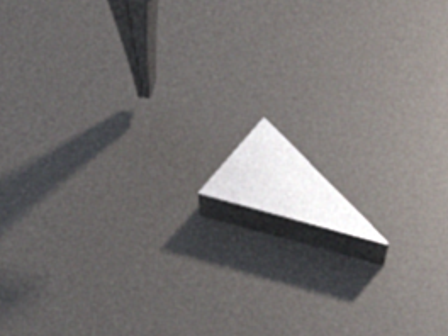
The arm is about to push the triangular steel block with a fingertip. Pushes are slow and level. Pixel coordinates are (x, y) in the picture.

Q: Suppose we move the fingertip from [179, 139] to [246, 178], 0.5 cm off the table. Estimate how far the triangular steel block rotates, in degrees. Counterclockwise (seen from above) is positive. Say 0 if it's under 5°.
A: 0
